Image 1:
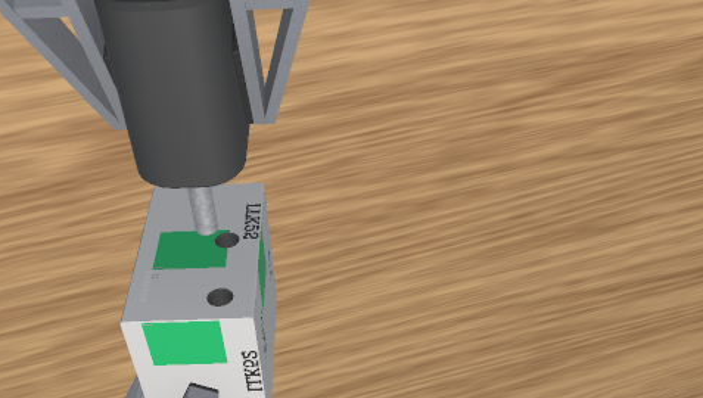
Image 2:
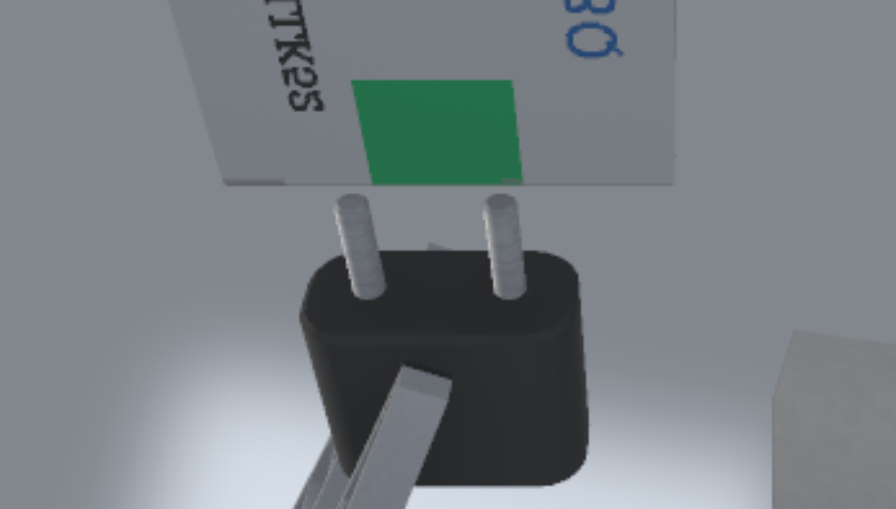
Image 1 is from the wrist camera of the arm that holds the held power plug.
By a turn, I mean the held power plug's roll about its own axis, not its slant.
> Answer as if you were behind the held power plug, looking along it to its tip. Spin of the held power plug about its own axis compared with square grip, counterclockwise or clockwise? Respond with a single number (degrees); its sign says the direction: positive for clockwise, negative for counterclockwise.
0
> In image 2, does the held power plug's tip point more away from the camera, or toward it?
toward
